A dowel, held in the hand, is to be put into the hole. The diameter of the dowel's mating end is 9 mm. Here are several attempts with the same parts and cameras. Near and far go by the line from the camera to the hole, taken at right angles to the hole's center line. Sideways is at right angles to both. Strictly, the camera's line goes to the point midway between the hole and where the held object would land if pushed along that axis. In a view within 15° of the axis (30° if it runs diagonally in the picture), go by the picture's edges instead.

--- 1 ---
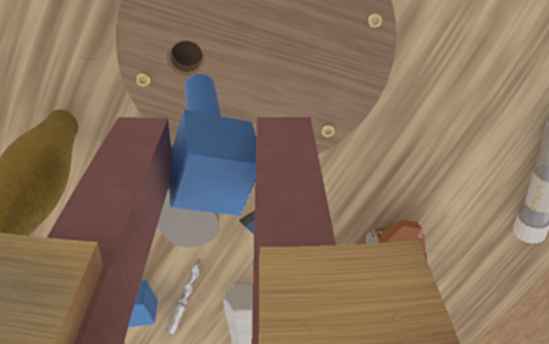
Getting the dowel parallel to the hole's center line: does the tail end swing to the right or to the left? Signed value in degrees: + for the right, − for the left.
-9

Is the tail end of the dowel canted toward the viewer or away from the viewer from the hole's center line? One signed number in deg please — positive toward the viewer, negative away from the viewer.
-5

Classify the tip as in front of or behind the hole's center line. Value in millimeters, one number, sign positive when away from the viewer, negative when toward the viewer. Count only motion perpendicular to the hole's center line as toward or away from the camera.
-2.7
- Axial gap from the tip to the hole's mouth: 26.2 mm

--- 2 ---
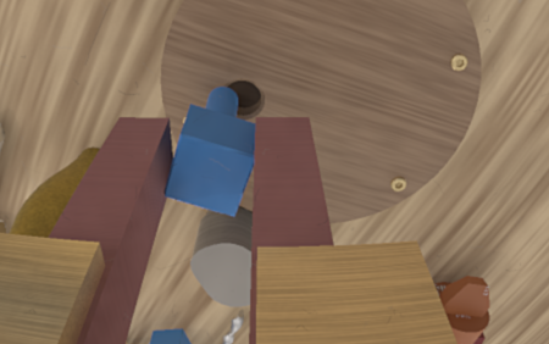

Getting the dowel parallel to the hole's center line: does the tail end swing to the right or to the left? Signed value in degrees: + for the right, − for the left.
-1

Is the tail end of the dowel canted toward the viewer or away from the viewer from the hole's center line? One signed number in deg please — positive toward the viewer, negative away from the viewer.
1
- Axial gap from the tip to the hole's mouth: 0.3 mm

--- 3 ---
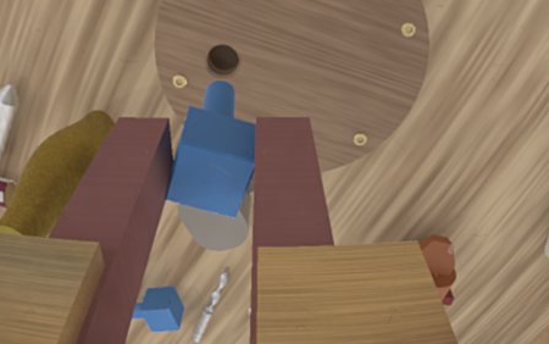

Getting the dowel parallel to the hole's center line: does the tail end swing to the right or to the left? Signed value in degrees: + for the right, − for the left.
-5

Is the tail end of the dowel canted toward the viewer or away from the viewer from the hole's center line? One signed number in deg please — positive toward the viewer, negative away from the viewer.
-3
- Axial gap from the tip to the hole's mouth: 29.7 mm

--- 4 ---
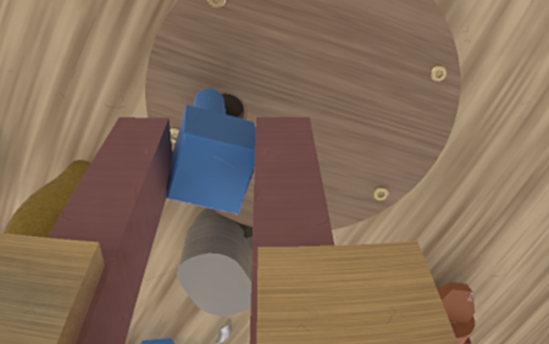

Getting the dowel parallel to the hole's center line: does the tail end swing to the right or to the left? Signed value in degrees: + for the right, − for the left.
-6

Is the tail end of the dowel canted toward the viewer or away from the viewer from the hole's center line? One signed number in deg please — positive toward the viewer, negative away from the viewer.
2

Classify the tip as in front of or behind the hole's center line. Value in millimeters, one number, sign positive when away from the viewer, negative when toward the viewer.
-2.9
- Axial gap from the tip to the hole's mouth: 1.2 mm

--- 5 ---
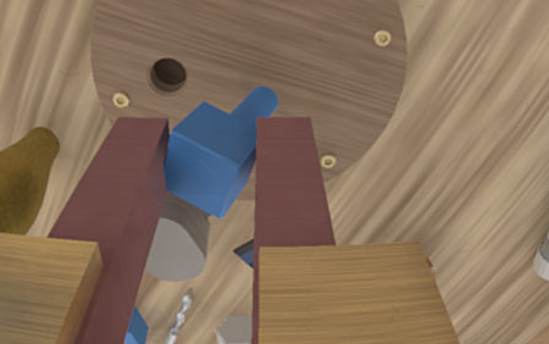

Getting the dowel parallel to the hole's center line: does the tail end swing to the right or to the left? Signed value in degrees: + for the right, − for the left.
20
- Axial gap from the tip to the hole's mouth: 7.1 mm

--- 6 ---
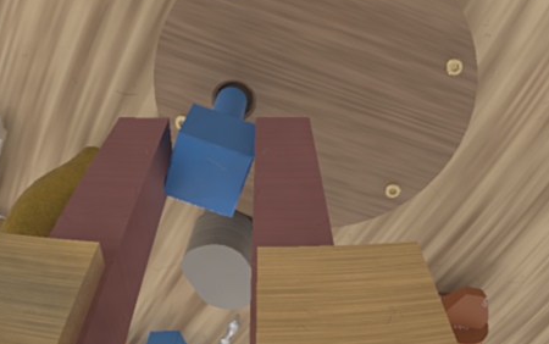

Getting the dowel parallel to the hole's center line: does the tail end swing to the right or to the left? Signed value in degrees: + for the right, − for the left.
0

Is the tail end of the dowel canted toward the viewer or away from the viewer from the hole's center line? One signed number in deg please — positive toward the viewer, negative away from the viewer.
0

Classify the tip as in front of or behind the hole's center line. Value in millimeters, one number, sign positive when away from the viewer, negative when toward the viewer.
-0.2
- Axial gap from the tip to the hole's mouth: 0.2 mm
